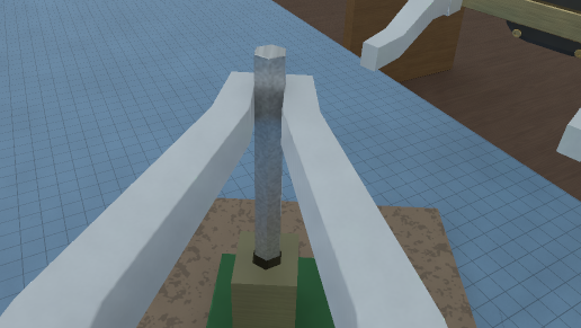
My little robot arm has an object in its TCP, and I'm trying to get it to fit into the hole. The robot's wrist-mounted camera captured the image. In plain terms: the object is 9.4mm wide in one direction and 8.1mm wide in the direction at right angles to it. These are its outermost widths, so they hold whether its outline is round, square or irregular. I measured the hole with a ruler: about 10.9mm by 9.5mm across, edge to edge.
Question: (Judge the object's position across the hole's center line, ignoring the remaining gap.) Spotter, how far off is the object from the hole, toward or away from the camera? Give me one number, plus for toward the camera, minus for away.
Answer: -2 mm

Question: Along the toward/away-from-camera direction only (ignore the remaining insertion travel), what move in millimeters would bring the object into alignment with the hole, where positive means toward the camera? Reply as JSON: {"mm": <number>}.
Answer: {"mm": 2}
